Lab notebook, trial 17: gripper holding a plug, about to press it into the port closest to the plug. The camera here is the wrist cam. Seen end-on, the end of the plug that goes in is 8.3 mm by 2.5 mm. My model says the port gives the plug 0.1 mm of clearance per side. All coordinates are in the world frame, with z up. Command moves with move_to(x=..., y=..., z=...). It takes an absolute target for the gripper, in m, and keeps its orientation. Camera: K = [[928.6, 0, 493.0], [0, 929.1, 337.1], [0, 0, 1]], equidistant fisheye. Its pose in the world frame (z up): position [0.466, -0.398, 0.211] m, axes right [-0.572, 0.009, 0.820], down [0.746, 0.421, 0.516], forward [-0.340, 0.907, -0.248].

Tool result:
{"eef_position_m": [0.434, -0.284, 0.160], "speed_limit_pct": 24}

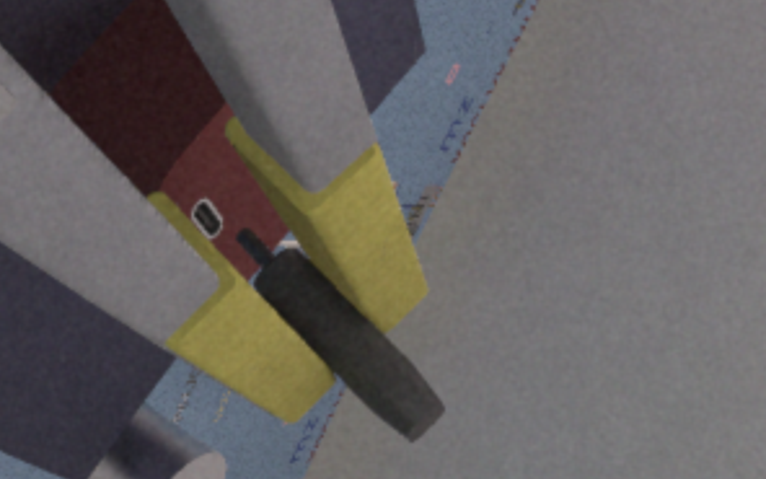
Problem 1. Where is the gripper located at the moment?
[0.434, -0.284, 0.160]
